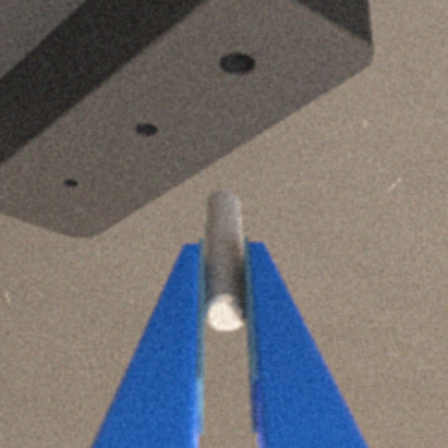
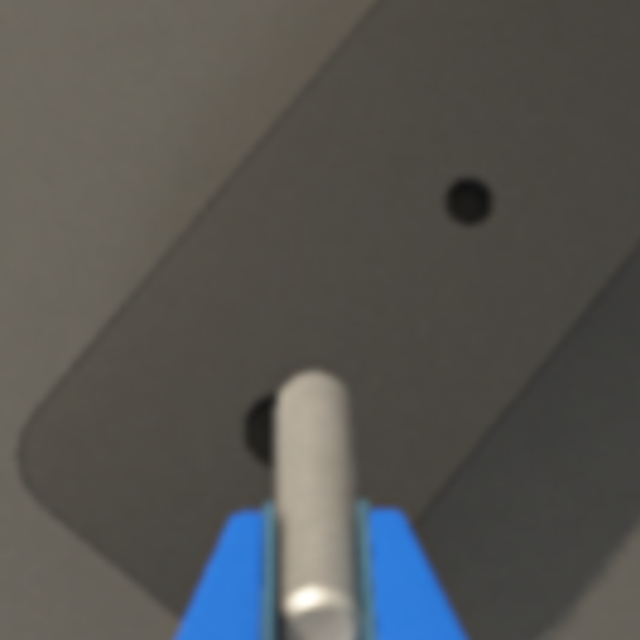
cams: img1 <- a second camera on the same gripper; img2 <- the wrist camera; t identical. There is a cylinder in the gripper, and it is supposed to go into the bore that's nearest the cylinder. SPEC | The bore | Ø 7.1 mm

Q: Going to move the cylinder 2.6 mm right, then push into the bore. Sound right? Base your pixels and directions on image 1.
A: No. Tilt the cylinder's rear end 33 deg away from the camera, pivoting on its tip. Then make that move, and guide it straight in.
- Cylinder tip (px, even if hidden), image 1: (222, 203)
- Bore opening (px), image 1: (237, 65)
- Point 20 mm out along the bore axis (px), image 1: (237, 154)
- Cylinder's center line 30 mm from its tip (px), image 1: (224, 299)
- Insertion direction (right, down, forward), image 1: [0.00, -0.86, 0.51]
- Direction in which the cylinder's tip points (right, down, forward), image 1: [-0.01, -0.44, 0.90]
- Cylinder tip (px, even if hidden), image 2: (314, 402)
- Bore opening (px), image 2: (281, 430)
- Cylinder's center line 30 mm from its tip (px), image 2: (318, 599)
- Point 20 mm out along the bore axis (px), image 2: (282, 412)
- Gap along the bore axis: 30.1 mm
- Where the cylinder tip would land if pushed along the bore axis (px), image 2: (308, 431)
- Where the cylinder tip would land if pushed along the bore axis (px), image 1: (223, 65)
